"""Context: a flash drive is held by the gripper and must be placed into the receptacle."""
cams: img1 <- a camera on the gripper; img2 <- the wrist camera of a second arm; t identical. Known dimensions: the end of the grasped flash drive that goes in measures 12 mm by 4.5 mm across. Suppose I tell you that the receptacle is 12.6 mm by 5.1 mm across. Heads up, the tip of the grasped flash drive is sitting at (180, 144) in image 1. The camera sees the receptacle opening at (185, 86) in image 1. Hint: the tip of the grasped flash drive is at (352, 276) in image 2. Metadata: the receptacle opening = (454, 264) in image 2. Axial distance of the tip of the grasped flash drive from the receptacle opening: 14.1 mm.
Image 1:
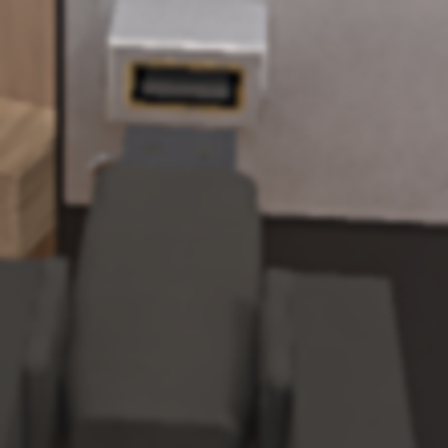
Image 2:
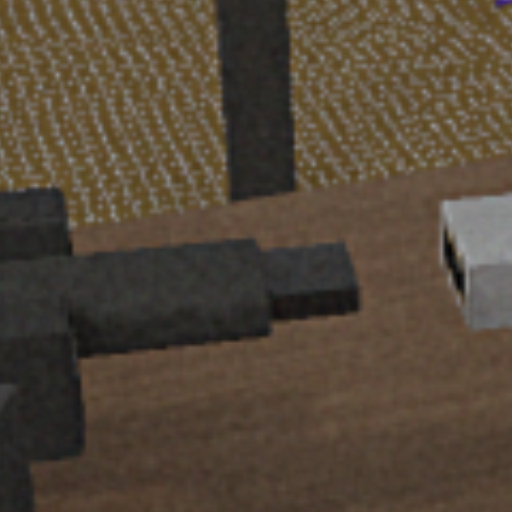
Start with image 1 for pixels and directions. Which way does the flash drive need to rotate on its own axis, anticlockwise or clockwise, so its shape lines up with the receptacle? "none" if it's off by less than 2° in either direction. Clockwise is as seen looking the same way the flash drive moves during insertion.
none
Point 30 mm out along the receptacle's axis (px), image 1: (174, 218)
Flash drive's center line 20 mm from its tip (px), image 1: (172, 241)
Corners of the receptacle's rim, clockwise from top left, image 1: (130, 63), (242, 68), (239, 109), (129, 104)
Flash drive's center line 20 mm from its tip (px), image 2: (203, 292)
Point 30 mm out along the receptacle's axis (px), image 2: (235, 287)
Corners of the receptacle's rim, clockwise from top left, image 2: (444, 226), (464, 272), (464, 304), (444, 257)
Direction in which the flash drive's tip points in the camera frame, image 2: [0.96, -0.11, 0.24]
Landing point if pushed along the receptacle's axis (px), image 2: (454, 265)
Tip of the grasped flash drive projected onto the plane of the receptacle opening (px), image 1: (185, 87)
